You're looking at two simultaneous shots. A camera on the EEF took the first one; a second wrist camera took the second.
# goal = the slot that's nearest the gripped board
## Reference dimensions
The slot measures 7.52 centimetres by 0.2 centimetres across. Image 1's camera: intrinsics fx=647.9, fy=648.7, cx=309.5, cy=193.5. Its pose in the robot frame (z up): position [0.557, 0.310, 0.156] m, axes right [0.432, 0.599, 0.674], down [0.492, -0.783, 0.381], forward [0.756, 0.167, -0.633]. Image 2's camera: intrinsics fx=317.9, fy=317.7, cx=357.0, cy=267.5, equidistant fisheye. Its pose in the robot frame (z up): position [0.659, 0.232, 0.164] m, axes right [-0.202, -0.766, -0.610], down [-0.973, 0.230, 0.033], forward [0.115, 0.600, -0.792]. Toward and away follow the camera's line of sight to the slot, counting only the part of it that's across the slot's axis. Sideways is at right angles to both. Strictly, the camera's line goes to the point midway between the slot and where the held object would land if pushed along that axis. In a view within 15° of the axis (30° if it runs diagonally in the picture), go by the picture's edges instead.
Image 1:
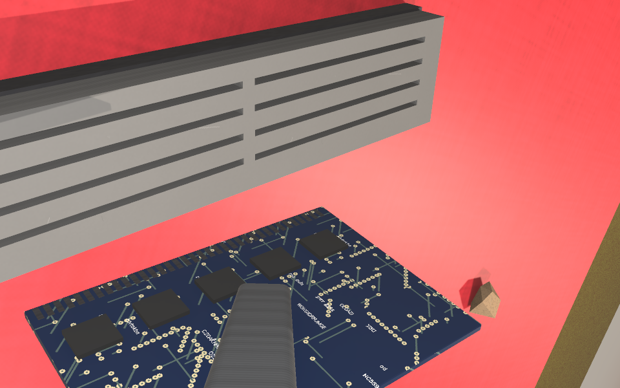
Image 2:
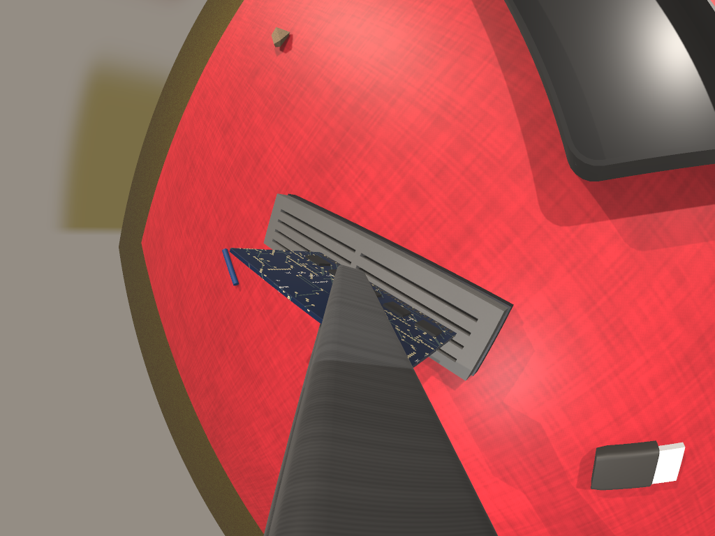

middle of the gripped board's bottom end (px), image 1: (194,253)
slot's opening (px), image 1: (126,200)
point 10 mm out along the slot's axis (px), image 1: (146,216)
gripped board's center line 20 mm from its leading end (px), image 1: (242,303)
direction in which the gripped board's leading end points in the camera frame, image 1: [-0.62, -0.45, 0.64]
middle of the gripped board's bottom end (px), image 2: (380,290)
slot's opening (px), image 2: (414,284)
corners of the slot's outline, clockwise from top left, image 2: (362,253), (476,317), (474,321), (361,256)
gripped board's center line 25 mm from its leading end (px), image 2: (348,294)
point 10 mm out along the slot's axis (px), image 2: (404,286)
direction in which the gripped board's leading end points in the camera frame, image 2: [0.54, -0.01, 0.84]
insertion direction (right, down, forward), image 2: [0.61, -0.03, 0.79]
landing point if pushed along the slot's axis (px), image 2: (414,284)
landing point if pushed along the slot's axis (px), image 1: (126,200)
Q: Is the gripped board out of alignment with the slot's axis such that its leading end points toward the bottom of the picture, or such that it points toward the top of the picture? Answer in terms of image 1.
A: up
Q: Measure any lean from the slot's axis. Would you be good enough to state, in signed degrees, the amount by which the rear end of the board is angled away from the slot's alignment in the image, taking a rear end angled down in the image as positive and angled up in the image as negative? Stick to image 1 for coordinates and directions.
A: +5°
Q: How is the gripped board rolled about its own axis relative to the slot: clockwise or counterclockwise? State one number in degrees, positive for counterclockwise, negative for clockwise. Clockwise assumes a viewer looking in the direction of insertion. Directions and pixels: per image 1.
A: -1
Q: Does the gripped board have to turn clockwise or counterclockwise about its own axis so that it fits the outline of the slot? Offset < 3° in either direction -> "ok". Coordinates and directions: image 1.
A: ok
